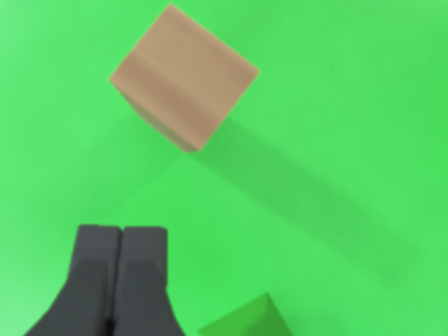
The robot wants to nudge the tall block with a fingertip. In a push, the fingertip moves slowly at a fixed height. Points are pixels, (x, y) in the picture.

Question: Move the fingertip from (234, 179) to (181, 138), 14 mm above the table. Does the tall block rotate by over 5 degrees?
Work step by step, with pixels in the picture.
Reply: In the picture, it goes mostly left.
The center of mass is at (180, 102). Projected to the push's height, it's at (178, 112).
The push's line passes below the center of mass.
Pushing left, below the center of mass, turns it clockwise.
Answer: Yes.
